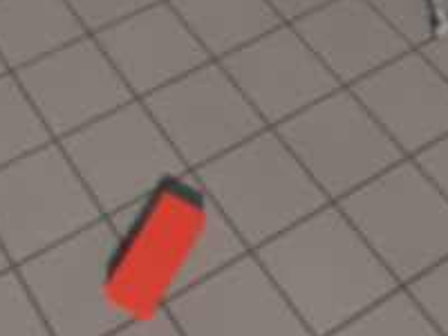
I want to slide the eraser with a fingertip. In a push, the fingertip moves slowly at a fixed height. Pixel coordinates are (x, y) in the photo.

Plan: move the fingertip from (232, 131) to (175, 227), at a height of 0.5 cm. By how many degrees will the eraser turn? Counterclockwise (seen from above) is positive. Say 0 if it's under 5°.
0
